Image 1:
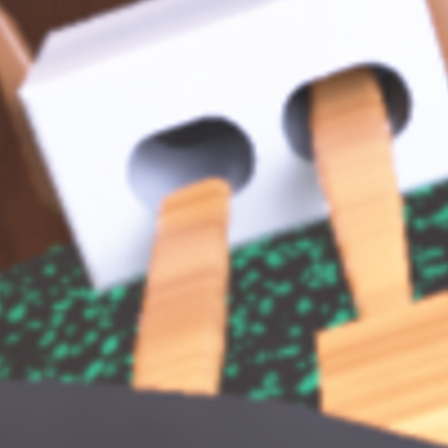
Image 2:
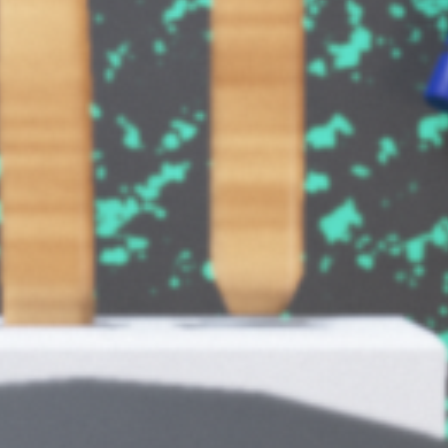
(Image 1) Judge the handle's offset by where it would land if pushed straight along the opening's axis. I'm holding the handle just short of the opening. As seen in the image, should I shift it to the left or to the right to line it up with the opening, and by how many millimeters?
To the left, 0.7 mm
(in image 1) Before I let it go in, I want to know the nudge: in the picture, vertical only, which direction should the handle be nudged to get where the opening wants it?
Up
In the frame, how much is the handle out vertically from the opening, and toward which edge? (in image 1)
2.9 mm, toward the bottom edge
